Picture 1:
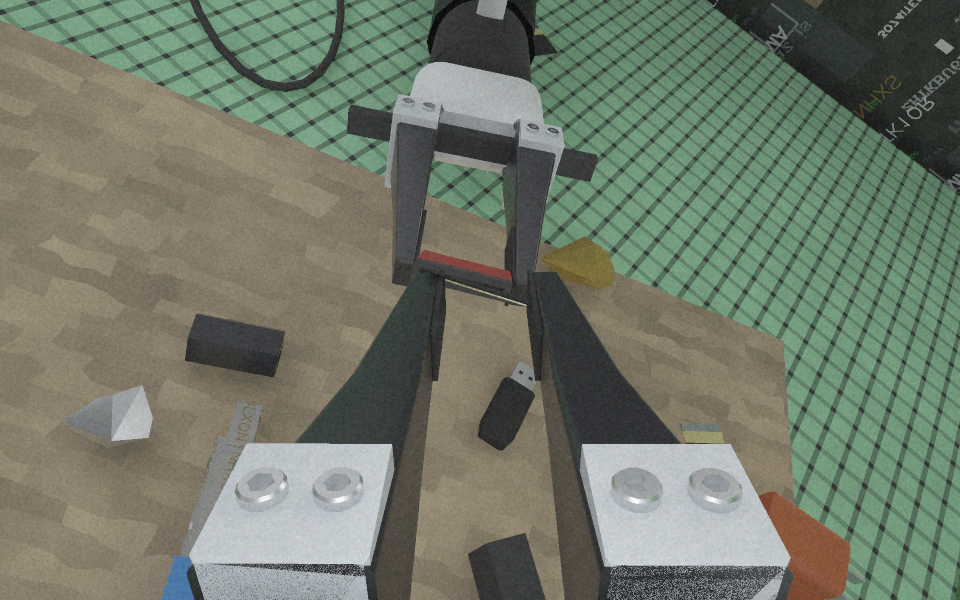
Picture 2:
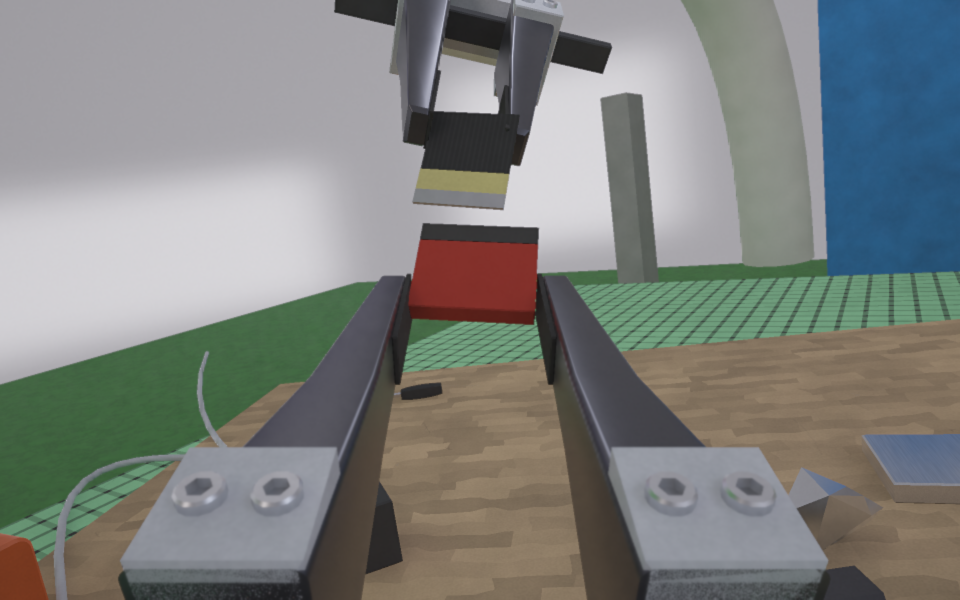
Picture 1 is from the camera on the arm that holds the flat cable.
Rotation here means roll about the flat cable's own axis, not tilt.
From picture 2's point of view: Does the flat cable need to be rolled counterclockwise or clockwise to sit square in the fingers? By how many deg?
18° clockwise
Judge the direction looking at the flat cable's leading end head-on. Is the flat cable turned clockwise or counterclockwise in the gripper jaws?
counterclockwise
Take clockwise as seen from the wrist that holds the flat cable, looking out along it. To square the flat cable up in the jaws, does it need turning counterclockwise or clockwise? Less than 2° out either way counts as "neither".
counterclockwise
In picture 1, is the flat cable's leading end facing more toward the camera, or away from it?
away
